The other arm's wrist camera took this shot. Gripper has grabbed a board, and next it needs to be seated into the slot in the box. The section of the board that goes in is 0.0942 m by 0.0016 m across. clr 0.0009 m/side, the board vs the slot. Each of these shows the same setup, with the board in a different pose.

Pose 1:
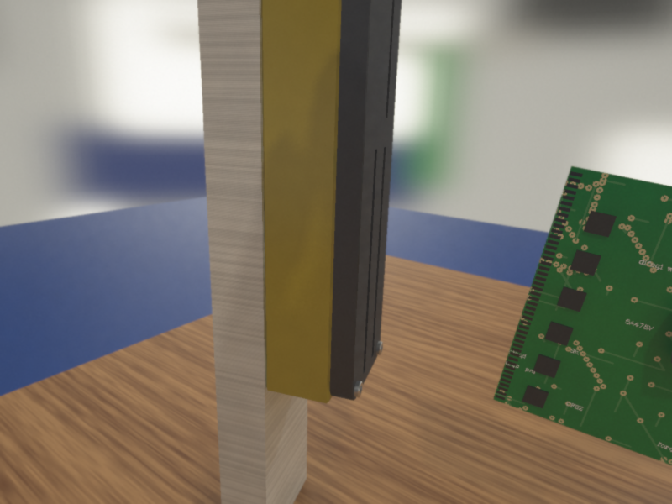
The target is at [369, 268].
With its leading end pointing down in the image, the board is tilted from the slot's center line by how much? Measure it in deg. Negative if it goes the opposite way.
-9.3
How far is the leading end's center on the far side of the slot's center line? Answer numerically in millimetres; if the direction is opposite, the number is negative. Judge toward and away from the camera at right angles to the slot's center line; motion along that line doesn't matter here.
-3.0
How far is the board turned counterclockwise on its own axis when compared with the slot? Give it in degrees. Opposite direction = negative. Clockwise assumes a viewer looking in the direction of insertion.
1.4
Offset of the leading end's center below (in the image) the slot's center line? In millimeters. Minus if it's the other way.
1.4
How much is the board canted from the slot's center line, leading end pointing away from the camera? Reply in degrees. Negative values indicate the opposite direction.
1.5
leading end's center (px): [528, 293]
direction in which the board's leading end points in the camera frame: [-0.91, -0.27, 0.32]

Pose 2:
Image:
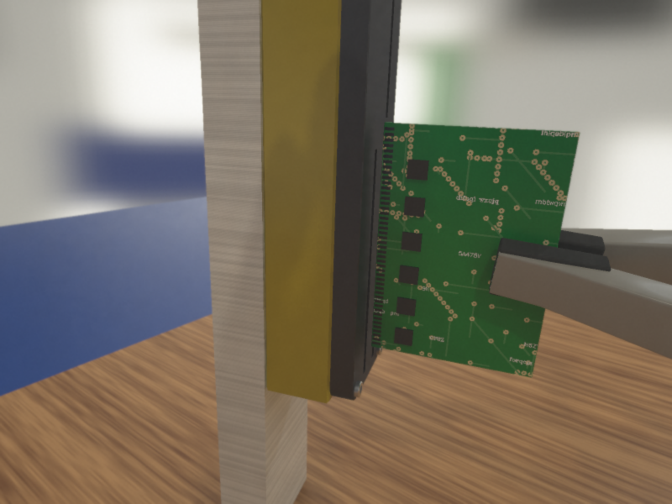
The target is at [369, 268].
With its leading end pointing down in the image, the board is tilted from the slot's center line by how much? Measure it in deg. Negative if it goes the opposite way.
-0.7
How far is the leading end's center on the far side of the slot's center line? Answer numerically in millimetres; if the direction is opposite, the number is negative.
-3.1
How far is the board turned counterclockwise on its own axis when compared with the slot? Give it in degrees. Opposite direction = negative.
3.3
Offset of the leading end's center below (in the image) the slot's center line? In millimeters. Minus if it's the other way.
-10.7
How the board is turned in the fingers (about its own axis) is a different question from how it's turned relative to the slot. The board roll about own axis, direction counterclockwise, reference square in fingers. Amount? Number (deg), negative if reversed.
-12.0
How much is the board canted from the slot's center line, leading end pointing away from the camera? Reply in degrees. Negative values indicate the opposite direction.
-0.2
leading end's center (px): [377, 243]
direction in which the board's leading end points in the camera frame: [-0.95, -0.13, 0.29]

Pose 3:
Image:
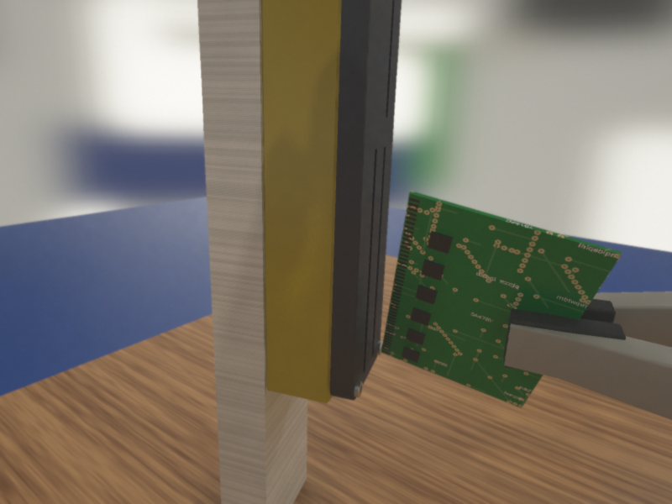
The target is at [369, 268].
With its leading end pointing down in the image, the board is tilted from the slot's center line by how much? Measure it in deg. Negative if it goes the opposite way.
-11.4
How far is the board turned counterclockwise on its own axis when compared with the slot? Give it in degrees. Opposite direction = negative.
26.3
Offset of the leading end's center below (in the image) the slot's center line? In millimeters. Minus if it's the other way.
5.5
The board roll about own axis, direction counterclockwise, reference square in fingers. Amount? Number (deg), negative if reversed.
18.9
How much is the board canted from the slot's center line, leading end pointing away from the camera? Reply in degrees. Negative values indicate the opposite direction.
-1.4
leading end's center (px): [393, 285]
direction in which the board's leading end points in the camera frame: [-0.91, -0.31, 0.27]

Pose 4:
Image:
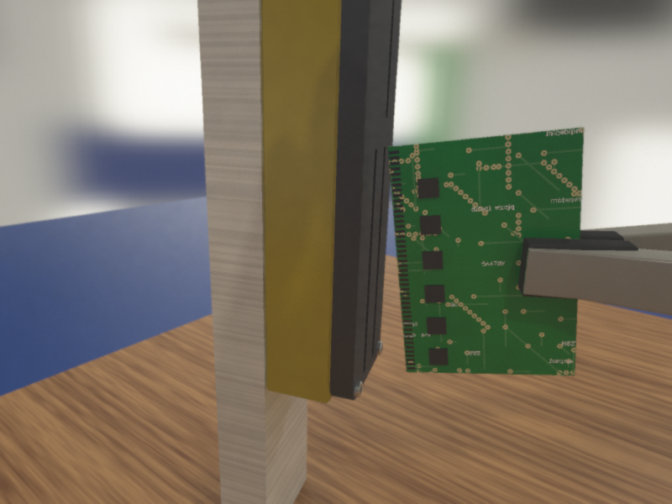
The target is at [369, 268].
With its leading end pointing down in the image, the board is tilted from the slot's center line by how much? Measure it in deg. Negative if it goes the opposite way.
9.3
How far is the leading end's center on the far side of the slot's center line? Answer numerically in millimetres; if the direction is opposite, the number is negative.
-3.2
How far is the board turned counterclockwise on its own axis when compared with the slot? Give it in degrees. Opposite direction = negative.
3.0
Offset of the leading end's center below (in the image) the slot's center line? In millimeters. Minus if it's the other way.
-2.0
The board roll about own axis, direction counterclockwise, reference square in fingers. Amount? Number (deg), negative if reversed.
-0.7
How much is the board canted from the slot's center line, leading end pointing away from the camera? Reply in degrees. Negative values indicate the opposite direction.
-2.4
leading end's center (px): [397, 267]
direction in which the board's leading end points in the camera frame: [-0.97, 0.04, 0.25]

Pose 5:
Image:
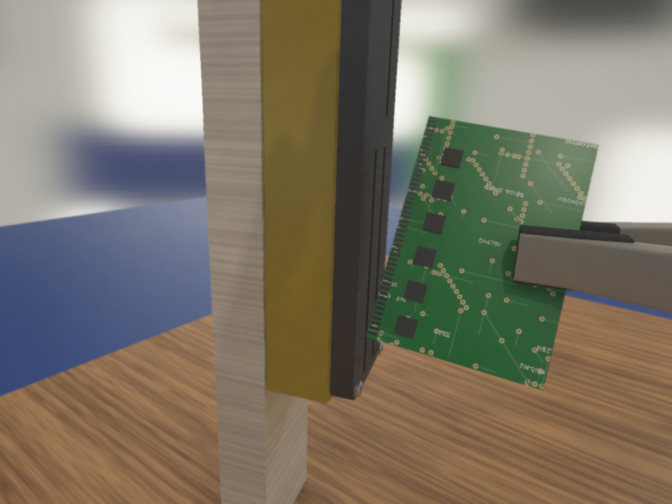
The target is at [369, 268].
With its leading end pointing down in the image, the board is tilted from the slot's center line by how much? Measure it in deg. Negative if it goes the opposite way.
-7.3
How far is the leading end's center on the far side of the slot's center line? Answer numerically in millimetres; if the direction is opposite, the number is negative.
-0.4
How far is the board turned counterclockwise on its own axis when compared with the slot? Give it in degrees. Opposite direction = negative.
-27.7
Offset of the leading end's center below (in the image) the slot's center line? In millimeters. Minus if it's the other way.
-19.9
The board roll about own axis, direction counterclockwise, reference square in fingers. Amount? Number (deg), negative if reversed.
-27.7
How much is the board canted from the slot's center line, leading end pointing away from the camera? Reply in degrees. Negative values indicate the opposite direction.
-1.7
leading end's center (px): [398, 222]
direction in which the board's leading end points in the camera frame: [-0.93, -0.24, 0.26]

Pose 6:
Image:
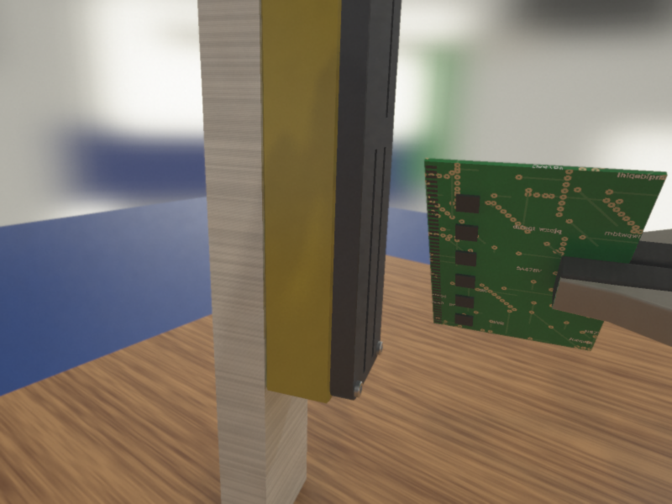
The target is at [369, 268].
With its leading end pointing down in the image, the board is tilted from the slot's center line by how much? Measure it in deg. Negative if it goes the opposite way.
-0.6
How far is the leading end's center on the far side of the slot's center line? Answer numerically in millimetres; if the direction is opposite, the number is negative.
-2.6
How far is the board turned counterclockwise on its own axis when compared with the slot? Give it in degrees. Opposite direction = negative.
34.1
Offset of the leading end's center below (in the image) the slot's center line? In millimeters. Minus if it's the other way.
-8.0
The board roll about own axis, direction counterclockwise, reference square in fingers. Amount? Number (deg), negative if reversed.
0.0
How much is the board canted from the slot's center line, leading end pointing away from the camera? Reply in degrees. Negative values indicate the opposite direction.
3.0
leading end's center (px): [429, 256]
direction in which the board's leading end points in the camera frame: [-0.93, -0.13, 0.35]

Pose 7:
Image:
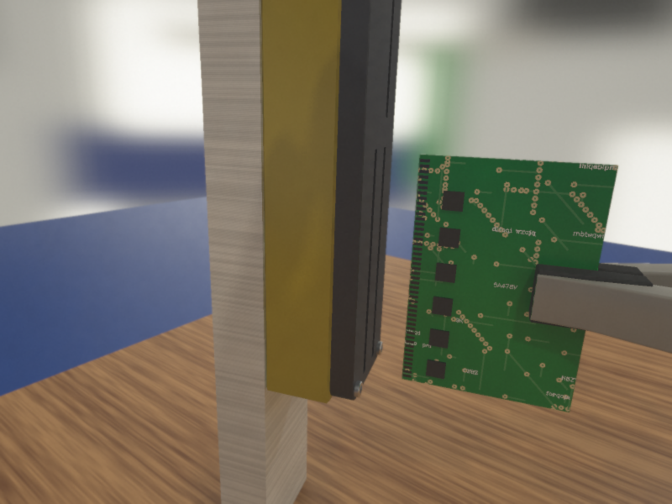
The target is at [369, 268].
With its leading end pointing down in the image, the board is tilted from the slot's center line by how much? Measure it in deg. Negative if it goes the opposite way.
0.0
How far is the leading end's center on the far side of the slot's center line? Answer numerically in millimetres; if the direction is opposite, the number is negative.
0.0
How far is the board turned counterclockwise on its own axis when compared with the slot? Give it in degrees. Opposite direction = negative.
0.0
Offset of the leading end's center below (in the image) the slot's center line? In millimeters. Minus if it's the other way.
0.0
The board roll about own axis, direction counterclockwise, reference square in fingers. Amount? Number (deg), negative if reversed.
0.0
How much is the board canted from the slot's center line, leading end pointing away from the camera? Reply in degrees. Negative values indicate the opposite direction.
0.0
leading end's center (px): [410, 274]
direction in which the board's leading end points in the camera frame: [-0.95, -0.12, 0.30]

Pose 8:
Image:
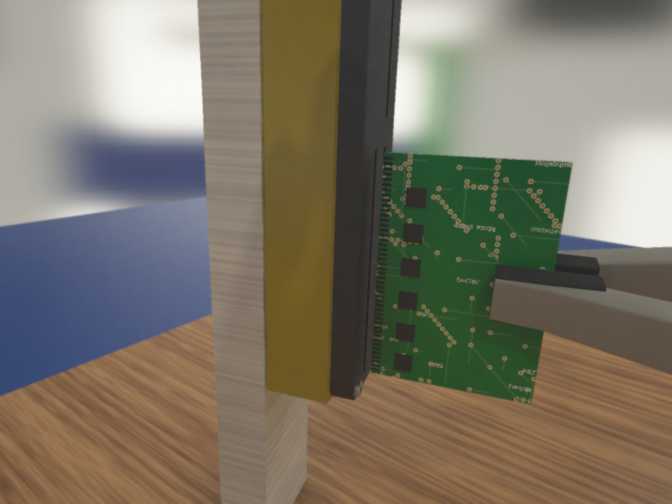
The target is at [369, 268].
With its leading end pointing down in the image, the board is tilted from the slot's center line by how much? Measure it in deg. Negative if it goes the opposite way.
0.0
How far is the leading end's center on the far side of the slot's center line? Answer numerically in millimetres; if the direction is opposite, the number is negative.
-0.1
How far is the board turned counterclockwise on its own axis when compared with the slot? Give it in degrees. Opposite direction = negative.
0.0
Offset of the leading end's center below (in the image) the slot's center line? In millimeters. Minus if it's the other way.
-0.1
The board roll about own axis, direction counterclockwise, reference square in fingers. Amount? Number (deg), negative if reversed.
-12.4
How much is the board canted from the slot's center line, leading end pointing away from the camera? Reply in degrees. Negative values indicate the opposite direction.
0.0
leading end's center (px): [376, 269]
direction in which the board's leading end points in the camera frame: [-0.95, -0.12, 0.30]
